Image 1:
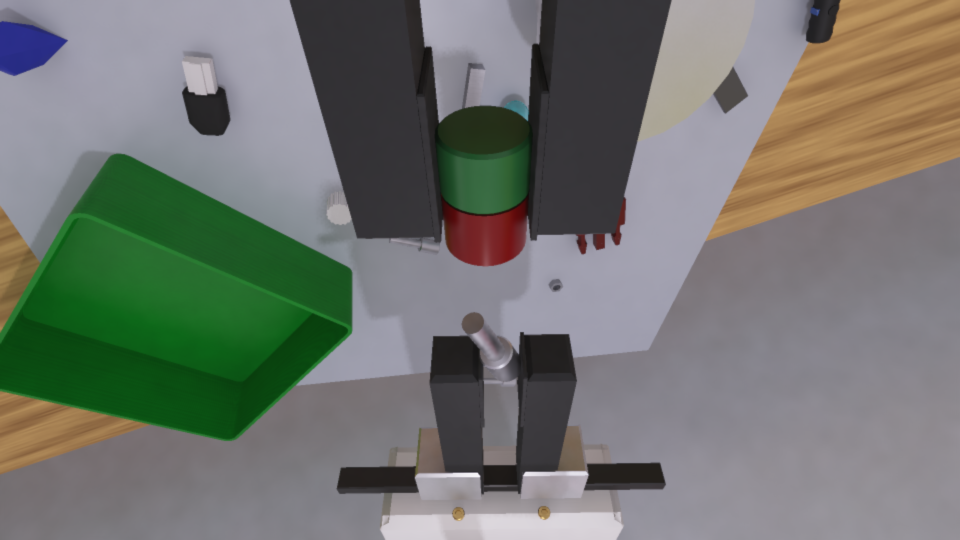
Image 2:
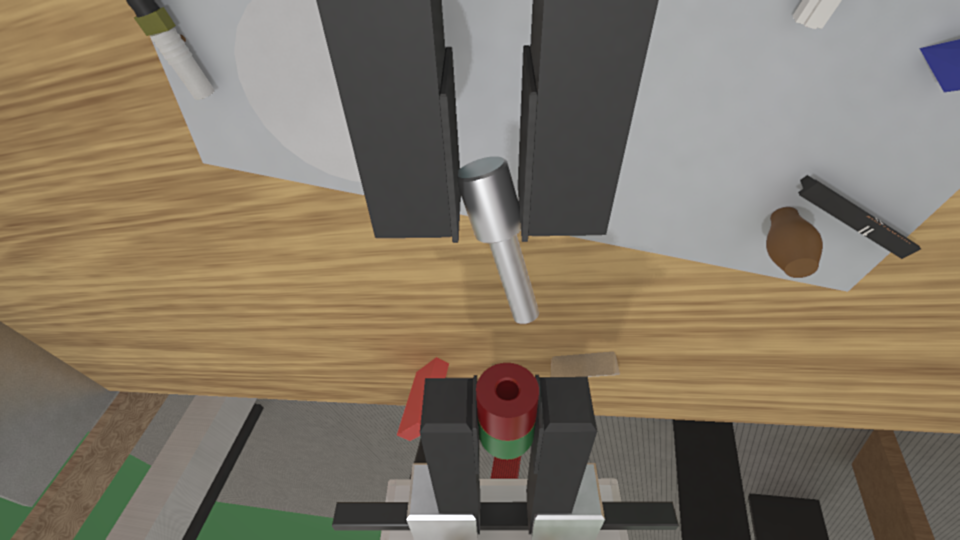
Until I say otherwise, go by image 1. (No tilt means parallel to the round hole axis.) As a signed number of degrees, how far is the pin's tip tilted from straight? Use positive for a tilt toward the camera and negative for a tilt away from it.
+13°
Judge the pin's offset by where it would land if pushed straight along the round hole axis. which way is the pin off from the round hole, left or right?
left
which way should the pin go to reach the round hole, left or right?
right
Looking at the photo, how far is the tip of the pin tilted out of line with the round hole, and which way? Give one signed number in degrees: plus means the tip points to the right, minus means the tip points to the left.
-16°
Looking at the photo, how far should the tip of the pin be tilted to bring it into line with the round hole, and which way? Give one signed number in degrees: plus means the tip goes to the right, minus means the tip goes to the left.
16°
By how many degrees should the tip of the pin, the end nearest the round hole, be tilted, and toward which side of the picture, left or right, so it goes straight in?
16° to the right
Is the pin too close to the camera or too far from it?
Too far
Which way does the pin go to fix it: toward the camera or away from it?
Toward the camera, 1 mm.
